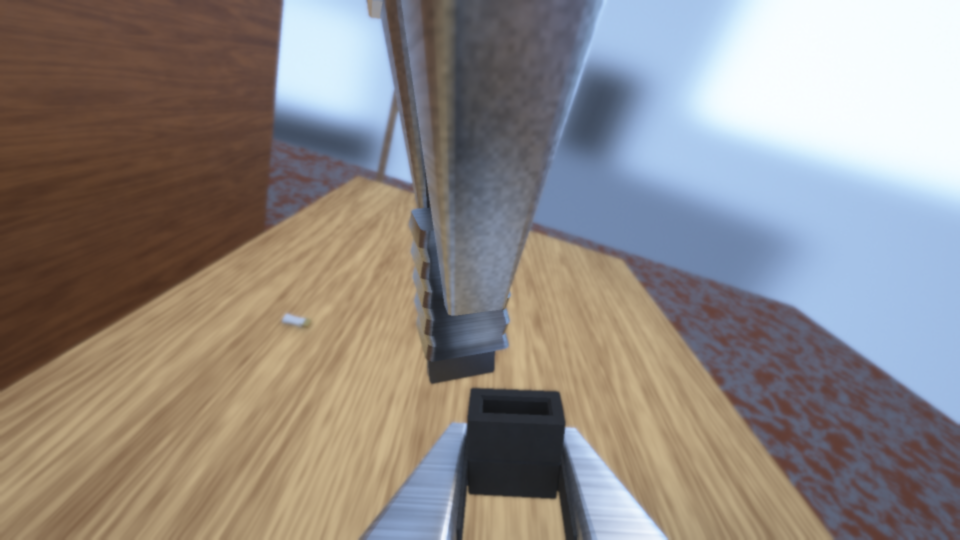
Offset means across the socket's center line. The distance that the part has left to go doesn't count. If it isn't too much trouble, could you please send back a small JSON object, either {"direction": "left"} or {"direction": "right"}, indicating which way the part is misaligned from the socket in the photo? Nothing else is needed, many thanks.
{"direction": "left"}
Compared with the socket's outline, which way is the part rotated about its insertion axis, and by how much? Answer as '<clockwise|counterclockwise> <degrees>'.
counterclockwise 20
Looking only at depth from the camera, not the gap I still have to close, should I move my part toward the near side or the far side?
Toward the far side.
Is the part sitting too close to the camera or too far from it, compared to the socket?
Too close
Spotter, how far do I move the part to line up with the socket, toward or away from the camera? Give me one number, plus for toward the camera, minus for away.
-2.1 mm
